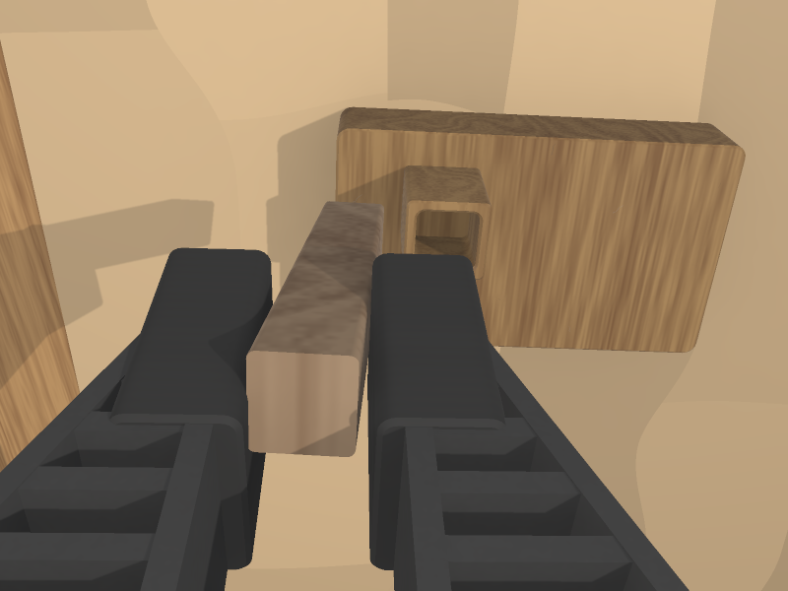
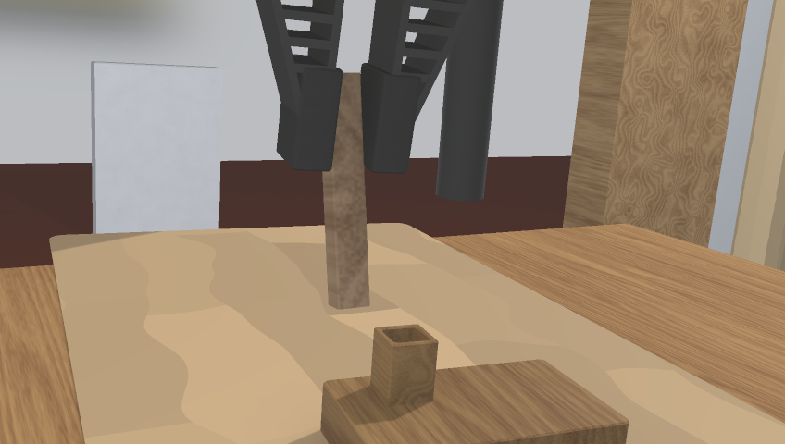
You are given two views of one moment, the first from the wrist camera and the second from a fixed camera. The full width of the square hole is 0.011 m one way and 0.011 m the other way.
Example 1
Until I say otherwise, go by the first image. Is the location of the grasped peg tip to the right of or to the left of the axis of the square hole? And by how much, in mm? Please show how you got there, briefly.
Tip at (353, 231), square hole at (446, 242)
Gap along the axis ≈ 8.1 mm
Pushed straight in, it lands at (354, 212)
Its miss has a component of 90.1 px to the left
Scale that way ≈ 5.75 px/mm
Offset = 90.1 / 5.75 = 15.7 mm
Answer: Left, 15.7 mm
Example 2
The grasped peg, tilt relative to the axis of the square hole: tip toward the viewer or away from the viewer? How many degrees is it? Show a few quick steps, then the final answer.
Tip at (353, 231)
50 mm back along its center line: (320, 341)
If it were straight, that would be at (339, 416)
The difference has a component of 71.7 px toward the viewer
At about 7.81 px/mm, that's 71.7 / 7.81 = 9.2 mm
Its back end leans asin(9.2 / 50) = 11° that way, so its tip points away from the viewer
Answer: Away, 11°
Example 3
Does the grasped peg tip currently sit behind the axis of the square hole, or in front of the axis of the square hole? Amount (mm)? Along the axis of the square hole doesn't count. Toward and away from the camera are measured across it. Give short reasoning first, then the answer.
The first image: tip at (353, 231), square hole at (446, 242)
The second image: tip at (349, 305), square hole at (405, 333)
Let g be the gap along the axis, d the offset away from the first image's camera, and s the offset to the right in the first image
s ≈ -15.7 mm
In the first image it looks -4.3 mm out along the axis: 0.42 g + 0.9 d + 0.12 s = -4.3
In the second image it looks 6.7 mm out along the axis: 0.94 g - 0.3 d + 0.18 s = 6.7
Solving: g = 8.1 mm, d = -6.5 mm
Answer: In front, 6.5 mm
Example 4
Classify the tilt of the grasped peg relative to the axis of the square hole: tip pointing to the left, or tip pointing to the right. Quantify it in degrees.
Right, 1°
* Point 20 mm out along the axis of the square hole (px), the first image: (456, 295)
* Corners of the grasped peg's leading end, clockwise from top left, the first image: (324, 200), (384, 204), (381, 261), (323, 258)
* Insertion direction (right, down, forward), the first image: [-0.01, -0.47, 0.88]
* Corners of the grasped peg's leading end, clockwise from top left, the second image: (327, 304), (359, 301), (370, 306), (338, 309)
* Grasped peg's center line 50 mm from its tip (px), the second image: (341, 129)
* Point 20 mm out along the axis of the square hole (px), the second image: (411, 267)
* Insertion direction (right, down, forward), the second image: [-0.07, 0.97, 0.22]
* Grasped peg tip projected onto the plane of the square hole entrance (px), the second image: (347, 332)
